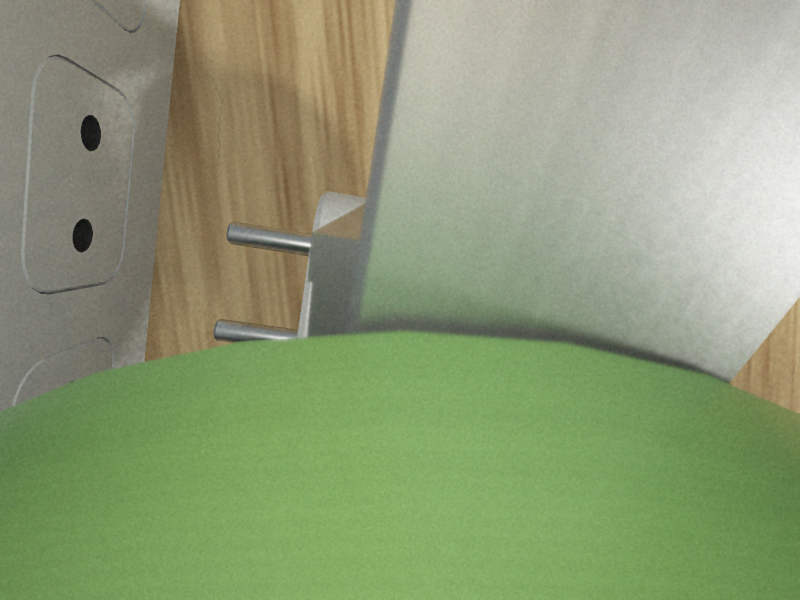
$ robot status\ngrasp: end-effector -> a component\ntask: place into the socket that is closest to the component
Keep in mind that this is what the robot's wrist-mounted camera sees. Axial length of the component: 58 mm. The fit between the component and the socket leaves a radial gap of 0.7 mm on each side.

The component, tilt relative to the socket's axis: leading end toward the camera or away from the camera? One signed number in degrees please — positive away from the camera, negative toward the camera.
0
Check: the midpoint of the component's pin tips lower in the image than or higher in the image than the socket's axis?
Lower
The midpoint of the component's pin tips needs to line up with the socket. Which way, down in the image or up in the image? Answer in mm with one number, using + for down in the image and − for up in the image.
-14.1
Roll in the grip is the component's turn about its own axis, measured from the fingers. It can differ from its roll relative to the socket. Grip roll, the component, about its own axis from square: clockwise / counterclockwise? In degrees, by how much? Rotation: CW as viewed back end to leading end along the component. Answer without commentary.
Clockwise, 31 degrees
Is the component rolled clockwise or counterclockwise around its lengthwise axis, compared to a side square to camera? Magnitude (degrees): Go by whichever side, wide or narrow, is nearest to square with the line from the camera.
Counterclockwise, 4 degrees
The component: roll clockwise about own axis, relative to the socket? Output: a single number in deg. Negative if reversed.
+3
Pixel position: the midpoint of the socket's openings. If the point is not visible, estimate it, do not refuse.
[87, 185]
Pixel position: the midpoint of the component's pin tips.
[222, 281]
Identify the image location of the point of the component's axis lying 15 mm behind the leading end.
[300, 292]
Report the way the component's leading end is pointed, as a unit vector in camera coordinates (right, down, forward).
[-0.98, -0.15, -0.10]
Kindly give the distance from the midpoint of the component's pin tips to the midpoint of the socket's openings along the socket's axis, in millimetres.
26.9 mm
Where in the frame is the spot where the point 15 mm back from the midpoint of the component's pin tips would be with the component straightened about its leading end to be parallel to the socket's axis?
[300, 292]
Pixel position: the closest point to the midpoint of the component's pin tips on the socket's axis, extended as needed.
[233, 209]
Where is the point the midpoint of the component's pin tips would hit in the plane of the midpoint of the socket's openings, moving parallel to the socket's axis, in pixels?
[75, 259]
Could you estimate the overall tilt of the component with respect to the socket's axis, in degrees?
0 degrees
